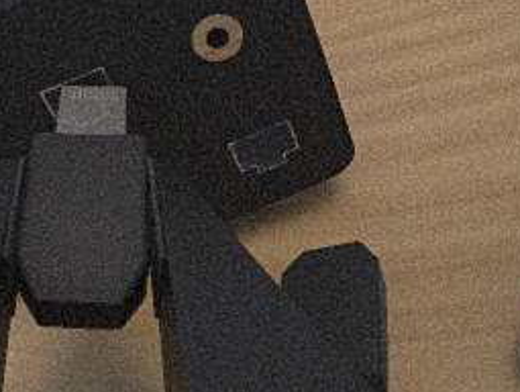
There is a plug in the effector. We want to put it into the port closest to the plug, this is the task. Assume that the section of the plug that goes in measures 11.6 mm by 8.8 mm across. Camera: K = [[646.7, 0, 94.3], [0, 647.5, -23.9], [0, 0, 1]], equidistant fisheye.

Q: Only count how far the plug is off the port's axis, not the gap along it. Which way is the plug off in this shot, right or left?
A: It's off to the right.
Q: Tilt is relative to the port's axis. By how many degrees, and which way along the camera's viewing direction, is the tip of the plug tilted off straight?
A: 9.1° toward the camera
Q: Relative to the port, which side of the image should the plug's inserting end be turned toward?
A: Left
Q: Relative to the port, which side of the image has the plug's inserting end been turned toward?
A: Right
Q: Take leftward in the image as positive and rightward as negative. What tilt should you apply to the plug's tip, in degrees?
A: 2.0°
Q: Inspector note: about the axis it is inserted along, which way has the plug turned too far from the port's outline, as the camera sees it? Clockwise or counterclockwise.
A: clockwise
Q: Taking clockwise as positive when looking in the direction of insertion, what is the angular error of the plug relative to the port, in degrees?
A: 25.7°
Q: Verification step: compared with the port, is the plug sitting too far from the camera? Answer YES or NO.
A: NO
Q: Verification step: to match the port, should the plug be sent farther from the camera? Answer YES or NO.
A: YES
